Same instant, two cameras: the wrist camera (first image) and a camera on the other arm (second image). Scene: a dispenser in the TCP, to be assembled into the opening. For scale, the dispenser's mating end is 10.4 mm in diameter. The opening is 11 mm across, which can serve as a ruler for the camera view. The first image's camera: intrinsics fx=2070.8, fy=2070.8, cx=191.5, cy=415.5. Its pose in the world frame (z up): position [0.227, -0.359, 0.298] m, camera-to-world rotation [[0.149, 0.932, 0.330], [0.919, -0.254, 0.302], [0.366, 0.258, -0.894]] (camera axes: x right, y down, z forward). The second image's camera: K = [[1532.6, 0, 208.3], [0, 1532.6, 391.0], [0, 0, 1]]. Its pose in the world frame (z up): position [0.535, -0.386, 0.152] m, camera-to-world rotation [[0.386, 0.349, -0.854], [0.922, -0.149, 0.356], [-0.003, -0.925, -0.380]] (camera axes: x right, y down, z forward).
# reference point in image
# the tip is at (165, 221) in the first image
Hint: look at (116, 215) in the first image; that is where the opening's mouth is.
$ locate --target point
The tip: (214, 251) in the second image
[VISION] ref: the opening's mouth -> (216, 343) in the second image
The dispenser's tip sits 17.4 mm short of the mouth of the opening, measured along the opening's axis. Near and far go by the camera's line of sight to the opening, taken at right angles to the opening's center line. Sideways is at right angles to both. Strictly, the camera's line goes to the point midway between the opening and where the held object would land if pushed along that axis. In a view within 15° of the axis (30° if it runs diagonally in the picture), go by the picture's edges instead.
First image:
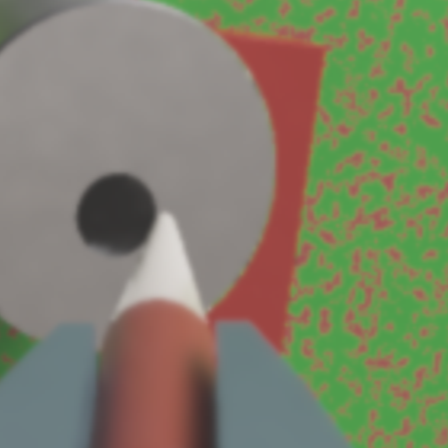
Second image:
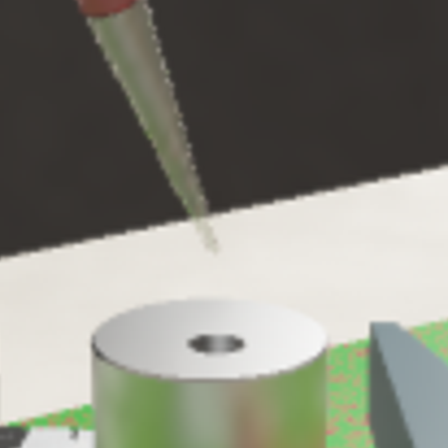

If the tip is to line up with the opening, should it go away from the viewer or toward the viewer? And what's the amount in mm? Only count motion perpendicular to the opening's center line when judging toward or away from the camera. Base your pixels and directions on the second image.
Toward, 2.2 mm
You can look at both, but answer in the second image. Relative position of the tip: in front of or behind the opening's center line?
Behind
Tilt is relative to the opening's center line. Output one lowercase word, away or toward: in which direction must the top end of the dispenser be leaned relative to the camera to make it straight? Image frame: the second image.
away
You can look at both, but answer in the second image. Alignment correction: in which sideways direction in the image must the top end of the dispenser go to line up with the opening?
Right
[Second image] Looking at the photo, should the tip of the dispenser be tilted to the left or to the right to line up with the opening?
To the left.
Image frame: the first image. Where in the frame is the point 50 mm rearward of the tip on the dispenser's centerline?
(158, 352)
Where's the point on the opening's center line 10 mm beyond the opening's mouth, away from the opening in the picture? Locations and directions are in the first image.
(143, 229)
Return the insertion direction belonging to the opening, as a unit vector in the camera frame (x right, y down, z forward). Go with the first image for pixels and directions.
[-0.37, -0.26, 0.89]
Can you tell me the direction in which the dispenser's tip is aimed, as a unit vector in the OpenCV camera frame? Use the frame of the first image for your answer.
[0.00, -0.34, 0.94]
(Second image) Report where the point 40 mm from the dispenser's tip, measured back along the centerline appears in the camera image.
(134, 53)
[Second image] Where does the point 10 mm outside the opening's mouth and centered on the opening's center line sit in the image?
(216, 293)
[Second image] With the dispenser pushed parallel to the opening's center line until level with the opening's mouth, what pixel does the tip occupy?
(214, 339)
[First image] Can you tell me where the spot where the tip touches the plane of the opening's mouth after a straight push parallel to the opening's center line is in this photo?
(116, 198)
